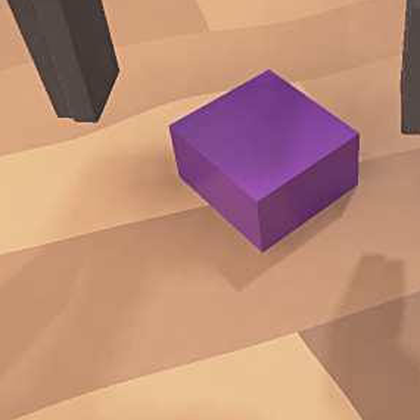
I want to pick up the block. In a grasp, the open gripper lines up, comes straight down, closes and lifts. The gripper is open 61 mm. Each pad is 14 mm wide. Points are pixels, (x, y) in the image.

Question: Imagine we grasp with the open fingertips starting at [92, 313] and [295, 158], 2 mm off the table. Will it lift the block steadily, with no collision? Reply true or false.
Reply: false
